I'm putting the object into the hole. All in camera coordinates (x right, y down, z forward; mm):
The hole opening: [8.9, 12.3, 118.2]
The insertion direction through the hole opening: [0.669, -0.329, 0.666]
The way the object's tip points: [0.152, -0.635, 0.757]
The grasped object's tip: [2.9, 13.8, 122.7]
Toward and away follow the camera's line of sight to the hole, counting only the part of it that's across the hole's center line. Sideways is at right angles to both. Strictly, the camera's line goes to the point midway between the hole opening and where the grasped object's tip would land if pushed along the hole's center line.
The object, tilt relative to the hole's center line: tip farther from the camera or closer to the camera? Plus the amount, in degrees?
14.1 degrees farther

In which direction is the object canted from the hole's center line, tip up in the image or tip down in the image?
up

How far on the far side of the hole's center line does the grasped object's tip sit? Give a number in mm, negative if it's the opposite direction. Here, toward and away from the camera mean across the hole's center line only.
+7
